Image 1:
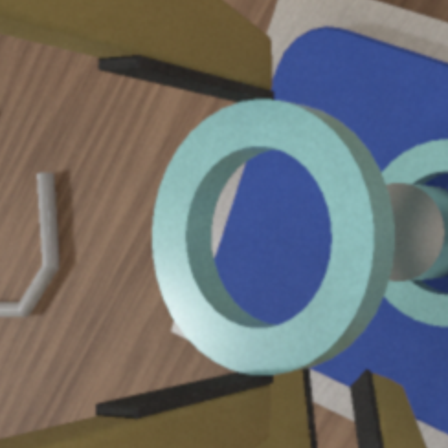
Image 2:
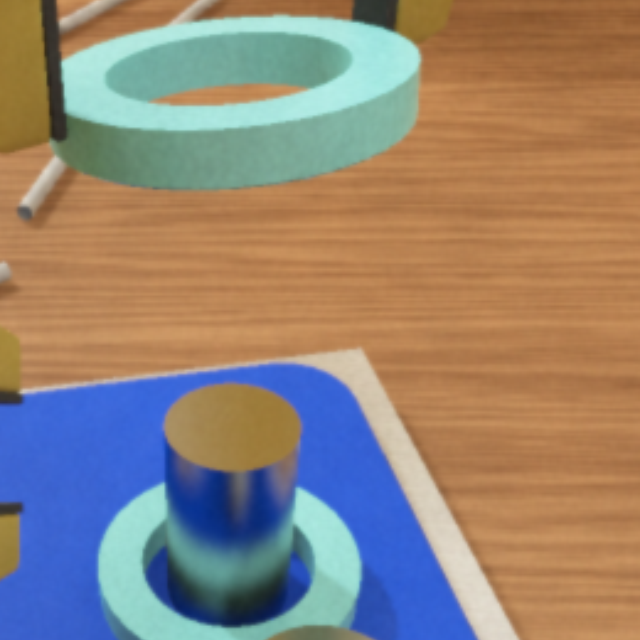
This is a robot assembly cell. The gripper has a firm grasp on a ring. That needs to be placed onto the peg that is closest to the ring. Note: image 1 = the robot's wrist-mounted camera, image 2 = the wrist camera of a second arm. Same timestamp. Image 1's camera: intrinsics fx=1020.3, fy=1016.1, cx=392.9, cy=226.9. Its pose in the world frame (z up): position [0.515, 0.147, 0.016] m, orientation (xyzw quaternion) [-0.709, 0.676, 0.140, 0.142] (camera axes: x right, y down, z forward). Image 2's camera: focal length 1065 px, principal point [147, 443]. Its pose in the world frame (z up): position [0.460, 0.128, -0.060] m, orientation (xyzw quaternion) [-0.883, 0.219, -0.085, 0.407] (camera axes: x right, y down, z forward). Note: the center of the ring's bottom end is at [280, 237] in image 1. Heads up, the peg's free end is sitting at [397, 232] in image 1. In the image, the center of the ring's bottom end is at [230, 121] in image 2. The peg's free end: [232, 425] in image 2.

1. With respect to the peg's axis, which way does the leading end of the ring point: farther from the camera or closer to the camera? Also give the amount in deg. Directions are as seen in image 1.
closer, 7 degrees
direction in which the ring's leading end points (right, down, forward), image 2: [0.10, 0.82, 0.57]
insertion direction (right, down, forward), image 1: [0.39, 0.01, 0.92]
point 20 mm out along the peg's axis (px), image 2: [236, 286]
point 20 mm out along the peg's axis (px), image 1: [346, 231]
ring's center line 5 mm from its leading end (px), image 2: [227, 70]
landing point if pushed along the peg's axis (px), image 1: [393, 237]
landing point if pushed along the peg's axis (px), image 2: [223, 424]
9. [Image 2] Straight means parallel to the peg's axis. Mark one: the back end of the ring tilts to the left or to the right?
left
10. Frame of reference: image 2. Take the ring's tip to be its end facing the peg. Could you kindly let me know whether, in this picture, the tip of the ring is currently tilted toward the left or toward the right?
The tip is tilted toward the right.
